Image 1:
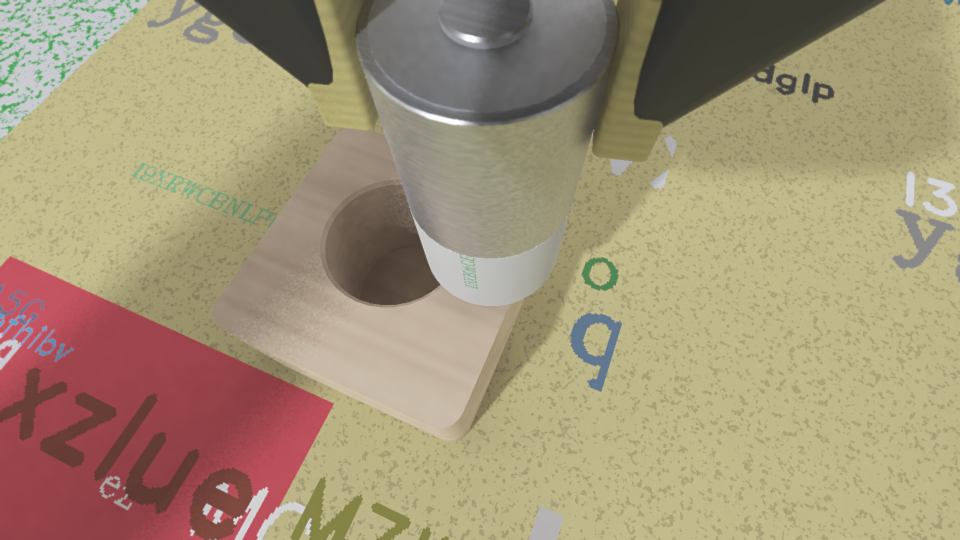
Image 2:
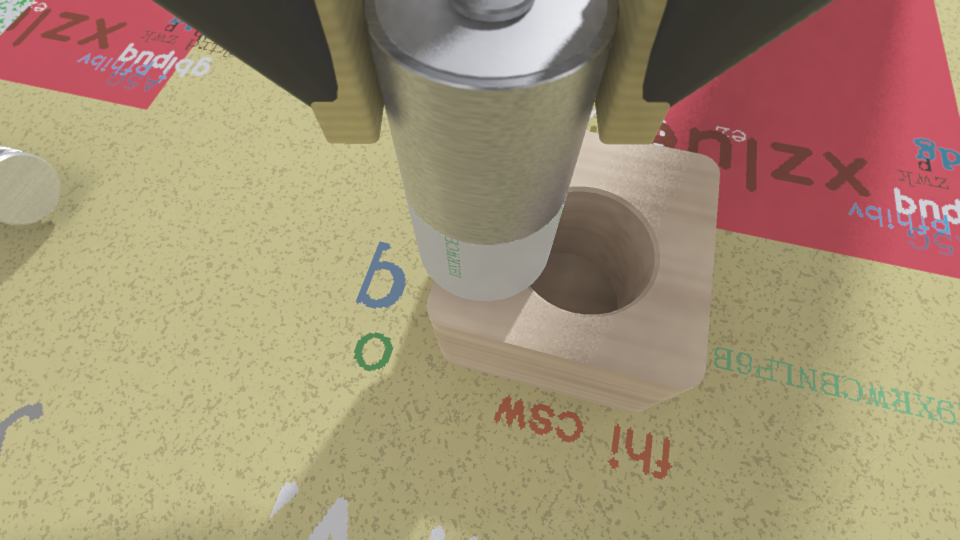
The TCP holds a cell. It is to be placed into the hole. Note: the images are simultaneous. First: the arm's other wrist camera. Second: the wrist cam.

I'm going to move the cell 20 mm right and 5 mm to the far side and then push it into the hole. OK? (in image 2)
Yes. It's already straight, so go ahead.
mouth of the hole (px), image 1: (392, 239)
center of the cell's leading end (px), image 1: (491, 244)
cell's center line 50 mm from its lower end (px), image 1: (486, 17)
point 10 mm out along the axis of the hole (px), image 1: (383, 213)
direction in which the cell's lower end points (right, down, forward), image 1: [0.03, 0.39, 0.92]
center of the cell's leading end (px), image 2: (484, 241)
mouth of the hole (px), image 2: (585, 247)
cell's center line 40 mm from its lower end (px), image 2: (488, 75)
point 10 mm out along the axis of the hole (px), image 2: (595, 222)
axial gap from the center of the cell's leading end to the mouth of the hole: 3 mm
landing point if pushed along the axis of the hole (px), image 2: (484, 248)
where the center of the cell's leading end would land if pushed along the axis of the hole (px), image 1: (491, 251)
